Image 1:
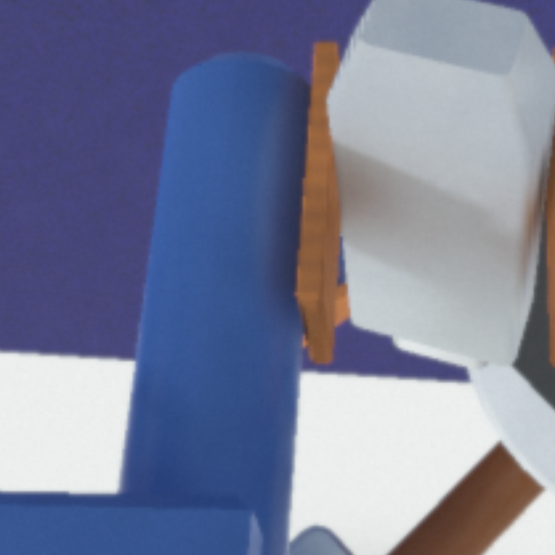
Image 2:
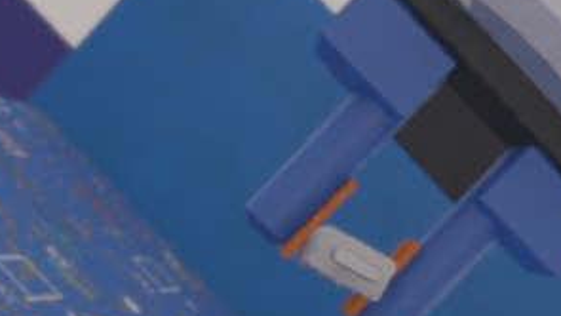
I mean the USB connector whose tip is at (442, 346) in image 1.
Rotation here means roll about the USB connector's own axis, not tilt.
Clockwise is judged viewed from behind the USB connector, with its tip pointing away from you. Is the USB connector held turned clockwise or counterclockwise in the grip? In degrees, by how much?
Clockwise, 15.4°

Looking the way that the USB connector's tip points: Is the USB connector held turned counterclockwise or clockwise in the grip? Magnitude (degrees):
Clockwise, 15.4°

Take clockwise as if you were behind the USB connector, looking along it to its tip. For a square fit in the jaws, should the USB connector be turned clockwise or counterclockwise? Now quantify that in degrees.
Counterclockwise, 15.4°
